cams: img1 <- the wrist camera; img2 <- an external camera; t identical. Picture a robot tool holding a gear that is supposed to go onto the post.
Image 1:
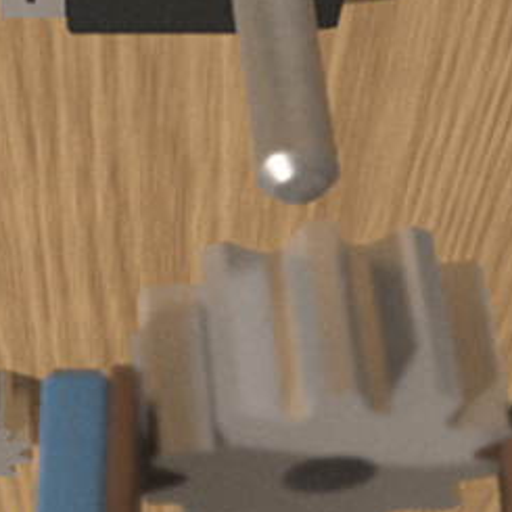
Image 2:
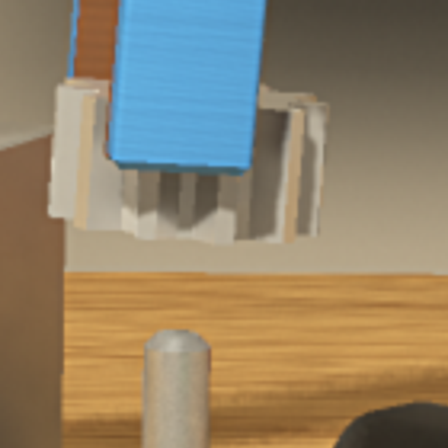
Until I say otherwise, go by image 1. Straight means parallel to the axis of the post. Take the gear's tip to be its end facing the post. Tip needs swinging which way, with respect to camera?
Away from the camera.
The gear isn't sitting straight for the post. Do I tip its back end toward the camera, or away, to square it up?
Toward
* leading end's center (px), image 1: (307, 315)
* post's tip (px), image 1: (299, 189)
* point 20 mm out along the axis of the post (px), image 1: (331, 408)
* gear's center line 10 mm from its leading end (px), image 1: (323, 433)
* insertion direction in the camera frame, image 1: [-0.09, -0.86, 0.50]
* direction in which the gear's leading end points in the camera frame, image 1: [-0.09, -0.89, 0.45]
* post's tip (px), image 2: (177, 333)
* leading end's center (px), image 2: (182, 222)
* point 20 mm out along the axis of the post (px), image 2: (181, 140)
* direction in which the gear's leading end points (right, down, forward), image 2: [-0.06, 0.99, 0.13]
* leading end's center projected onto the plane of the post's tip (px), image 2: (180, 334)
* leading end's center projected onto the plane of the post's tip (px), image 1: (290, 191)
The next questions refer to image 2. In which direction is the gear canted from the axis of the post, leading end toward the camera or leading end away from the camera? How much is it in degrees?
0.5° toward
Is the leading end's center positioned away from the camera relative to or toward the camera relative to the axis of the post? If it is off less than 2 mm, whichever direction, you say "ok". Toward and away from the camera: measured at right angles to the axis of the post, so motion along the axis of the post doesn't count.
ok
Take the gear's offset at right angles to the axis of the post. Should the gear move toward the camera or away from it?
away
